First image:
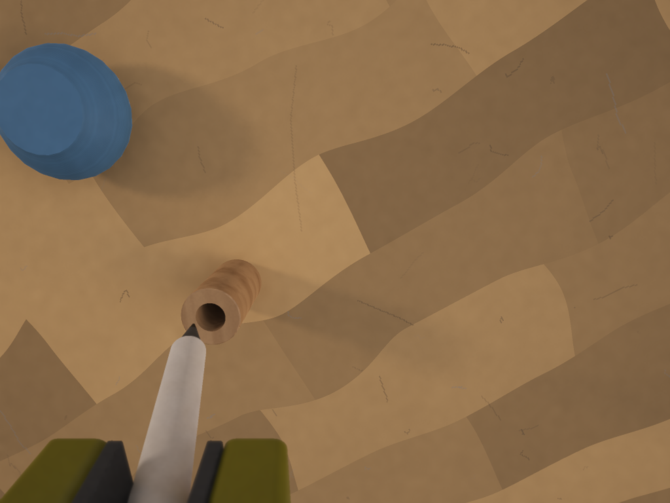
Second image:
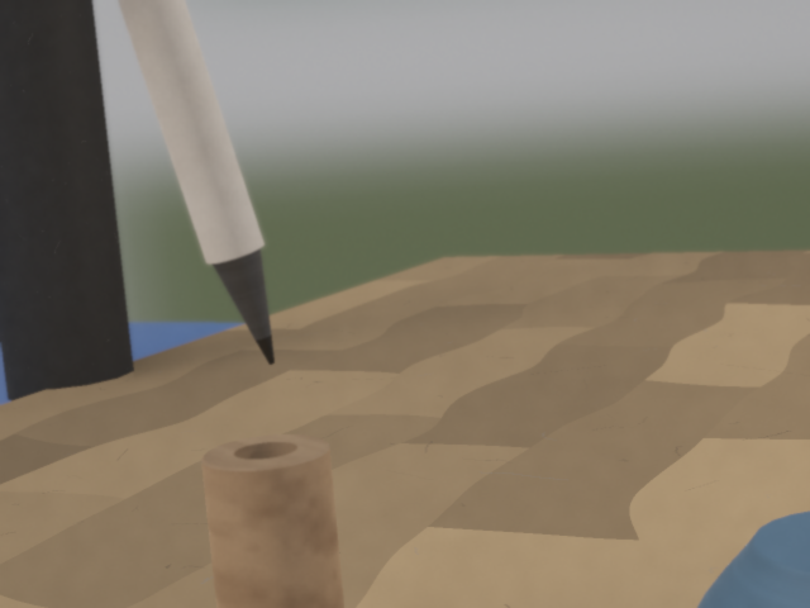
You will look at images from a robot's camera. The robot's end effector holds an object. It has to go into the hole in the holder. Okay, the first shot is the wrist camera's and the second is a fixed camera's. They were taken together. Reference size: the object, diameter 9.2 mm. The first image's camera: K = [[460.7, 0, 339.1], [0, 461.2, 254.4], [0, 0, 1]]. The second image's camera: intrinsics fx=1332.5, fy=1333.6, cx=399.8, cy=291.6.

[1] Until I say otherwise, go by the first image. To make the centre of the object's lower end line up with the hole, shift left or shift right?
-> right
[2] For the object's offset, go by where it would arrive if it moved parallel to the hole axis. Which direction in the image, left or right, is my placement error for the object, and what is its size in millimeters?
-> Left, 1.2 mm
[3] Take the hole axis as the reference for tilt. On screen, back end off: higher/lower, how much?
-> Lower, 2°
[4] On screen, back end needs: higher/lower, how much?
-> Higher, 2°
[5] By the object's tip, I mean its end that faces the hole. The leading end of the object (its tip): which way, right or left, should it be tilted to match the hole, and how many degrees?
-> Right, 13°
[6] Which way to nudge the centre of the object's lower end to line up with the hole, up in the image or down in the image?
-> down
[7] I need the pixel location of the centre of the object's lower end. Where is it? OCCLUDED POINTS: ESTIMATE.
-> x=193, y=324
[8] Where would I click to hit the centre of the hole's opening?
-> x=210, y=317
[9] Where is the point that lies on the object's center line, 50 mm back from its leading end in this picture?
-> x=174, y=423
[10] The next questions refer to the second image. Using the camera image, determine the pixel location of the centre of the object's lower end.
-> x=272, y=363
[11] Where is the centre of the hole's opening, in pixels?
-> x=265, y=450
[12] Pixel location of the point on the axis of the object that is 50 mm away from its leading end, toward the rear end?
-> x=166, y=46
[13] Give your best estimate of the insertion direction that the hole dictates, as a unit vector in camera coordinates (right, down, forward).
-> [0.08, 0.99, 0.14]
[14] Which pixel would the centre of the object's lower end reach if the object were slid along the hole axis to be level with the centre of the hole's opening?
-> x=280, y=451
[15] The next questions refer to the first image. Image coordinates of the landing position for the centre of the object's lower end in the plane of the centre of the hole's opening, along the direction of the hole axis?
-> x=206, y=309
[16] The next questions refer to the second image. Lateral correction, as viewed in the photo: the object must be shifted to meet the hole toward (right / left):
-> Left
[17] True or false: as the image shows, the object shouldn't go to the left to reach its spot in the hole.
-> False
